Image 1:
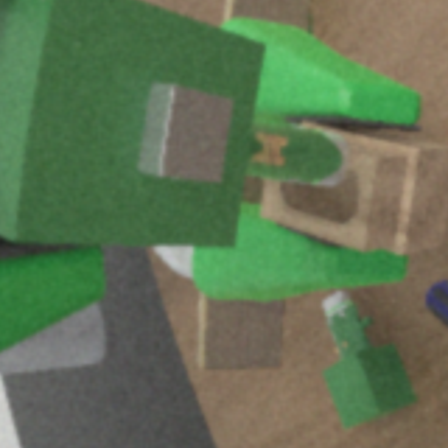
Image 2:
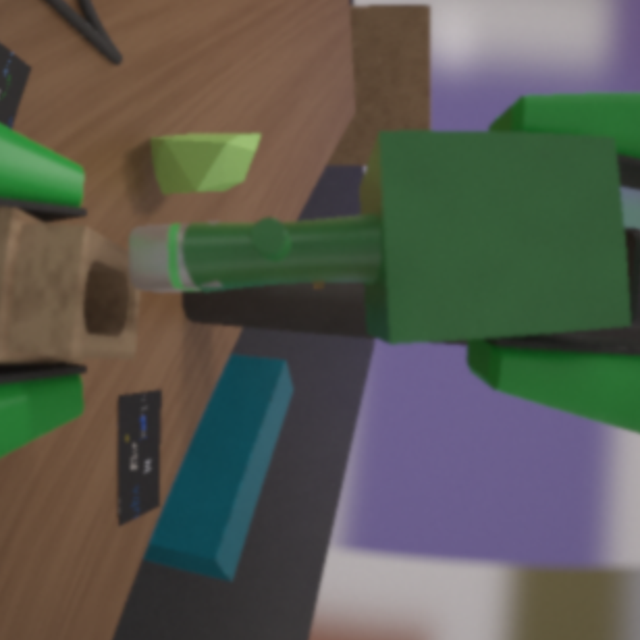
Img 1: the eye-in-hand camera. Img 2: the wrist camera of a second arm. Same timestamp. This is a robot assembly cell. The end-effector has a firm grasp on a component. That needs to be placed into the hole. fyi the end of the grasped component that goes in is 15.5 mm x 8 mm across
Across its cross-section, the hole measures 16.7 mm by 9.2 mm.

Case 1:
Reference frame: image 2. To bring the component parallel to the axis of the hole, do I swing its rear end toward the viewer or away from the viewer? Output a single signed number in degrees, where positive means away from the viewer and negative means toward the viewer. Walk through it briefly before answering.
If it were straight, the component would be seen about 71° from end-on
It's seen about 73° from end-on
Its rear end leans 73 - 71 = 2° away from the viewer, so its leading end points toward the viewer
So: -2
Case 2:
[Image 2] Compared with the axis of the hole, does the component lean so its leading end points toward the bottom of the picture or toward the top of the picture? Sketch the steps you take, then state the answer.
Leading end at (146, 261)
50 mm back along its center line: (510, 244)
If it were straight, that would be at (512, 287)
The difference has a component of 43.1 px toward the top of the picture
At about 7.19 px/mm, that's 43.1 / 7.19 = 6.0 mm
Its rear end leans asin(6.0 / 50) = 7° that way, so its leading end points toward the bottom of the picture
So: Down
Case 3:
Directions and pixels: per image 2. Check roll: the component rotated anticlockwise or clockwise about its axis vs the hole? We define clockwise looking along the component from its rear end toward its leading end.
Anticlockwise
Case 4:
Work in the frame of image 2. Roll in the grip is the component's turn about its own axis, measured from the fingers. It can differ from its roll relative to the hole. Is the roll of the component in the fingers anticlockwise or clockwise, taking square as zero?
Clockwise
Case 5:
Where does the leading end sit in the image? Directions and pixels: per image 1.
(310, 156)
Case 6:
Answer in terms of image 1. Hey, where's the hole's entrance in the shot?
(315, 189)
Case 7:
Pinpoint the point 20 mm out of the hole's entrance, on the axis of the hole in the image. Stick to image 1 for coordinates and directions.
(228, 196)
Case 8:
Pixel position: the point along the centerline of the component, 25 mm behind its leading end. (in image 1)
(197, 137)
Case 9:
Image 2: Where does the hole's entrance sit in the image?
(112, 301)
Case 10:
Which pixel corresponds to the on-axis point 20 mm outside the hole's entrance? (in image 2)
(257, 312)
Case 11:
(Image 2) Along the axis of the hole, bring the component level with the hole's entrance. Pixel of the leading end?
(120, 259)
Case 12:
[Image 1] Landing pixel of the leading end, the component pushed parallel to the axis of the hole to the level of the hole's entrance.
(325, 156)
